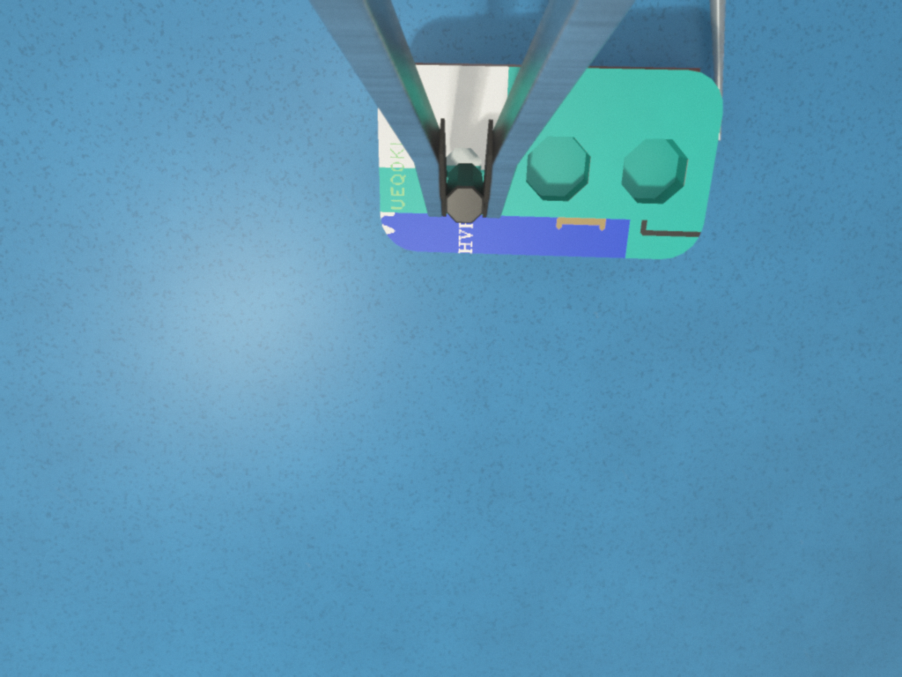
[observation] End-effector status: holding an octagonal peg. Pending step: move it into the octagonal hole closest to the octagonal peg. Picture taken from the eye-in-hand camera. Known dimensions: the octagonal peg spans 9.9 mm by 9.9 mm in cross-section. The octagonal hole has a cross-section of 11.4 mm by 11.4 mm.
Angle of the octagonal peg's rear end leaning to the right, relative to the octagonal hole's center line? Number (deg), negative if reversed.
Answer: 1

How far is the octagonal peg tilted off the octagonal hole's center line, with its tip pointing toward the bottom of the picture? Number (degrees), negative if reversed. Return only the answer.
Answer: -7

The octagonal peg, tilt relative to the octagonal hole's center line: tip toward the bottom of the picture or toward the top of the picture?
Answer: Up

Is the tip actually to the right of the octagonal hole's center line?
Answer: Yes

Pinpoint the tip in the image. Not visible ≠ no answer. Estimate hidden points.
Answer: [465, 179]

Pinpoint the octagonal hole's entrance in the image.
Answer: [462, 166]

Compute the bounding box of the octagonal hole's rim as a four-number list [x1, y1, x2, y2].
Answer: [444, 147, 481, 185]

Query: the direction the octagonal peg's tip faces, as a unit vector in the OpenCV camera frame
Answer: [0.02, -0.48, 0.88]

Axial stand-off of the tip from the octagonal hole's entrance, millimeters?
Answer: Hard to tell from nearly end-on: about 0 to 20 mm. A look from the side would settle it.

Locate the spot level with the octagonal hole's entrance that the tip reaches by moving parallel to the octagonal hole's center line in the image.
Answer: [466, 174]

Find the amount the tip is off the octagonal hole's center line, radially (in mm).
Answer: 3 mm
